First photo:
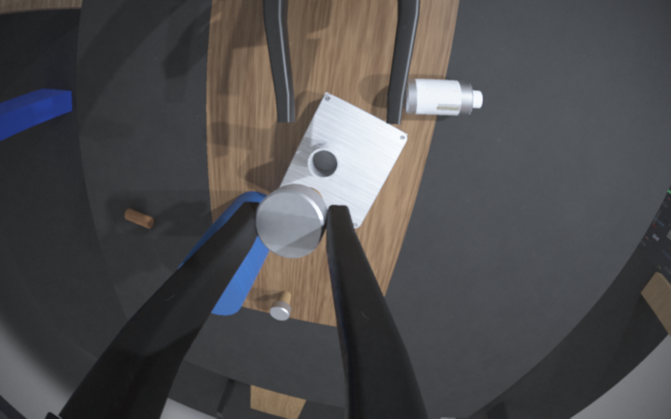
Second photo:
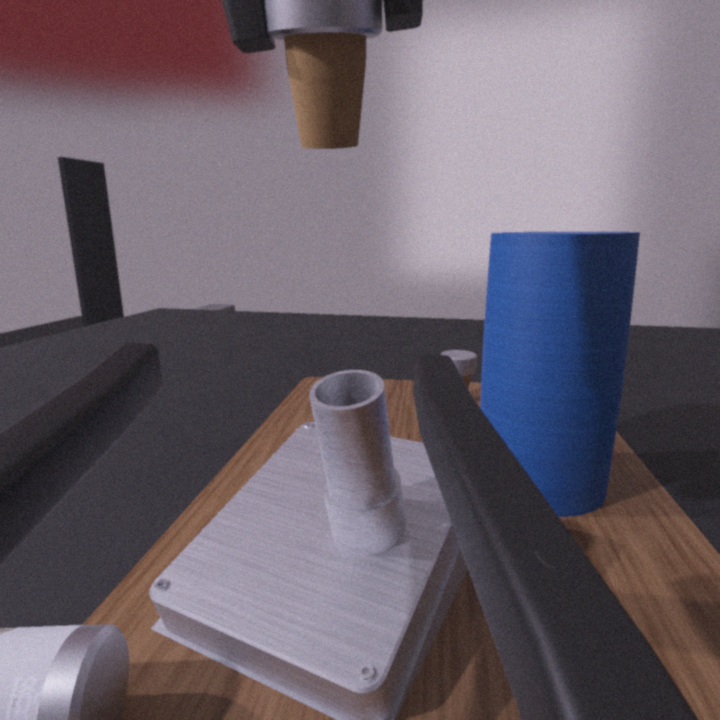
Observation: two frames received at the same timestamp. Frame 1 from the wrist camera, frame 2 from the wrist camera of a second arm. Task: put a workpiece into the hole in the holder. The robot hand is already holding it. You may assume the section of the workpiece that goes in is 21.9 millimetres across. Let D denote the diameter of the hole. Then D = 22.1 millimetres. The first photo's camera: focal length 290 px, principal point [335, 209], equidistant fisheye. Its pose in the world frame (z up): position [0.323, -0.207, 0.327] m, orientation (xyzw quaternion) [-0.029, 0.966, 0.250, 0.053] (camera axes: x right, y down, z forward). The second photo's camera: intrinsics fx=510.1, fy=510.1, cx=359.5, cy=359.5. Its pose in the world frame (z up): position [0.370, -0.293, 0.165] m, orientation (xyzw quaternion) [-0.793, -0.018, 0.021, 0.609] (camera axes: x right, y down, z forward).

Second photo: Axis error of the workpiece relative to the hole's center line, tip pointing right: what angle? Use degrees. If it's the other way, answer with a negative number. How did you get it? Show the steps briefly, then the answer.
Tip at [329, 145]
30 mm back along its center line: [324, 24]
If it were straight, that would be at [312, 25]
The difference has a component of 12.2 px right
At about 3.75 px/mm, that's 12.2 / 3.75 = 3.3 mm
Its tail end leans asin(3.3 / 30) = 6° that way, so its tip points left
So: -6

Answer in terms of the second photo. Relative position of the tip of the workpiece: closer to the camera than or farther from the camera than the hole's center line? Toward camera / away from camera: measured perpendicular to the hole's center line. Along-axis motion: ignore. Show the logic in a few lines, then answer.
Tip at [329, 145], hole at [346, 388]
Gap along the axis ≈ 76.2 mm
Pushed straight in, it lands at [361, 370]
Its miss has a component of 15.8 px farther from the camera
Scale that way ≈ 1.4 px/mm
Offset = 15.8 / 1.4 = 11.3 mm
So: farther
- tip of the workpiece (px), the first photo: [308, 201]
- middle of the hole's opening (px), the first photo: [323, 163]
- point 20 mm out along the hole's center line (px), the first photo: [322, 167]
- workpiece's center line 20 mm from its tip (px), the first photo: [300, 211]
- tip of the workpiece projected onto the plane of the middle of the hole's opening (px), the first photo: [317, 178]
